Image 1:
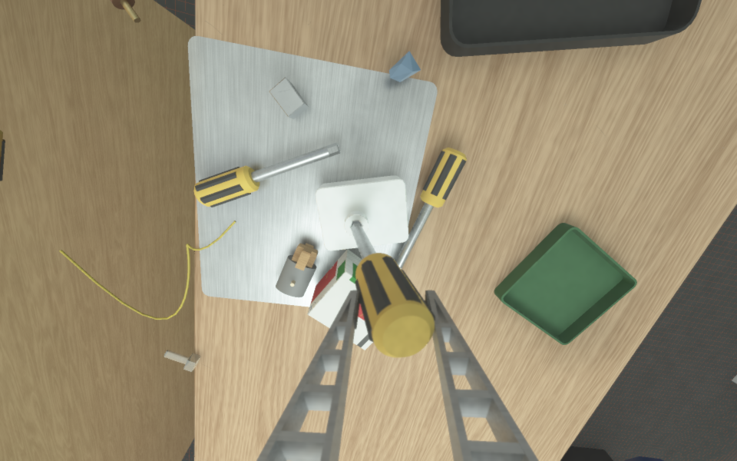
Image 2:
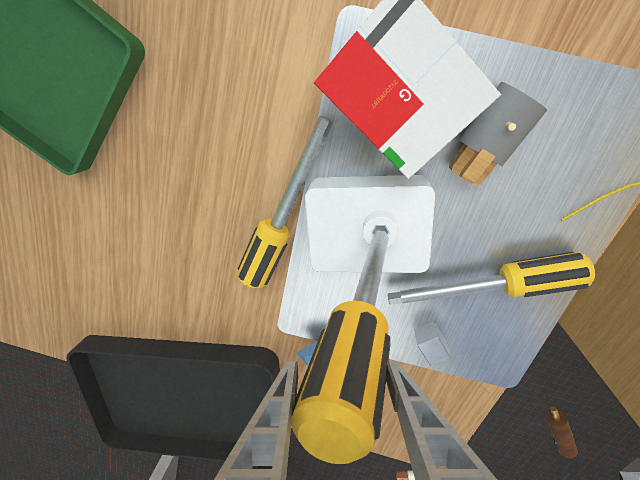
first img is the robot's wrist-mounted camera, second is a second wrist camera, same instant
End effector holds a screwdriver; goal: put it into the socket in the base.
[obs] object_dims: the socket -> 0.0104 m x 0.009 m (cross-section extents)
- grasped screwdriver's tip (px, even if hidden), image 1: (356, 228)
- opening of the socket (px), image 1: (356, 226)
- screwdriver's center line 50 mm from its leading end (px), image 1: (365, 248)
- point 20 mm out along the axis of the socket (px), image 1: (356, 233)
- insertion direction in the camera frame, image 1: [-0.05, -0.32, 0.95]
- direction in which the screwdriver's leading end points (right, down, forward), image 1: [-0.18, -0.30, 0.94]
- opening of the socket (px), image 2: (380, 233)
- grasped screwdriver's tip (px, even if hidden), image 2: (380, 236)
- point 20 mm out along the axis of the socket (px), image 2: (381, 247)
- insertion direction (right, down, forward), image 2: [0.12, -0.42, 0.90]
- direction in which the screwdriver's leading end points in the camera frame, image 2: [0.25, -0.42, 0.87]
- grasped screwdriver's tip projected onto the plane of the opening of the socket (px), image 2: (380, 233)
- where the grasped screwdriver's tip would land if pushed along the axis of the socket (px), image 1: (356, 226)
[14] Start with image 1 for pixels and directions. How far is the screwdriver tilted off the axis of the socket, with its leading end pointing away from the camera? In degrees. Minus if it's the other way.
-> 1
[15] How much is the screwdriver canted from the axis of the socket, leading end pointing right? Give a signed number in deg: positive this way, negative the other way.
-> -8
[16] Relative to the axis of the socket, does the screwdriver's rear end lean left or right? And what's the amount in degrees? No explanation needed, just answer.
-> right, 8°
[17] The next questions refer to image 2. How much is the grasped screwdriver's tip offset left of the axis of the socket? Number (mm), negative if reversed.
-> -0.1
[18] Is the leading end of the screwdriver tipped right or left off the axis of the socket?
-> right
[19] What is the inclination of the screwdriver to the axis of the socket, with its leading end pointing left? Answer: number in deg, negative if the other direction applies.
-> -8
